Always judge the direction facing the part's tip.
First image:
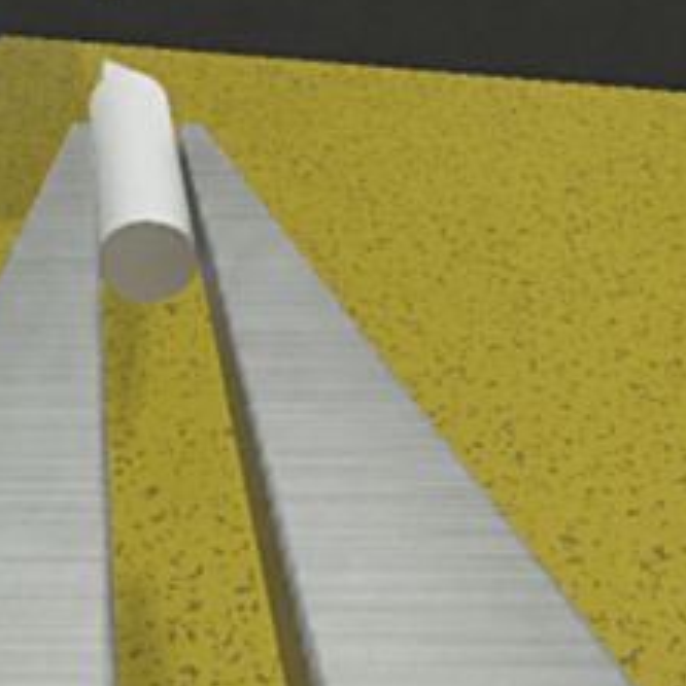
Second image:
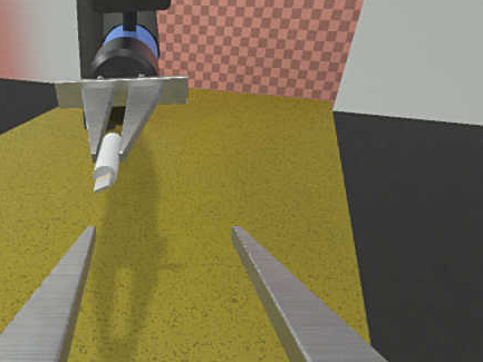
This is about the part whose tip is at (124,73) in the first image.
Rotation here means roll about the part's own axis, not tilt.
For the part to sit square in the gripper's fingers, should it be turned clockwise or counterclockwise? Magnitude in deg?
clockwise, 22.6°
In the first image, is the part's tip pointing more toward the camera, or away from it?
away
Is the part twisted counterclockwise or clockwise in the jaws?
counterclockwise
